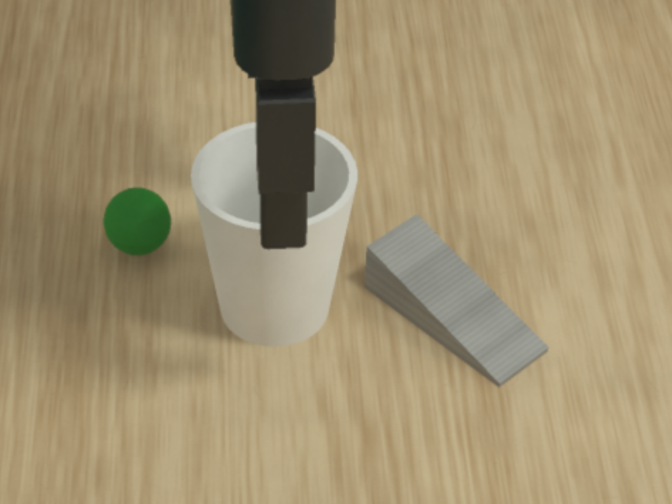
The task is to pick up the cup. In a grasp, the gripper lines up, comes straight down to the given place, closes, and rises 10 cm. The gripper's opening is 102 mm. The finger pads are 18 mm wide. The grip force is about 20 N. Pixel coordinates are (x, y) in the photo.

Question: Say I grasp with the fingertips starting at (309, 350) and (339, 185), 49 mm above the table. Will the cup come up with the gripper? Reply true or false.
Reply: false
